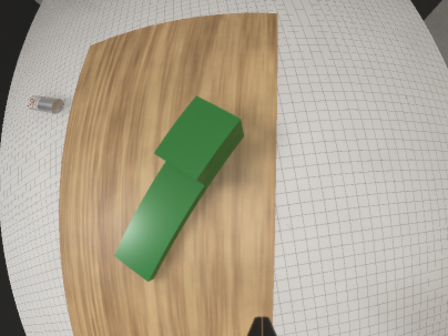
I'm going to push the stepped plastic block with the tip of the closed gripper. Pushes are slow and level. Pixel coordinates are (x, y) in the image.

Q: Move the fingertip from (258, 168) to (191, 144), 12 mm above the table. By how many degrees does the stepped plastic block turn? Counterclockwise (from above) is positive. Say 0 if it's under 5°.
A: 20
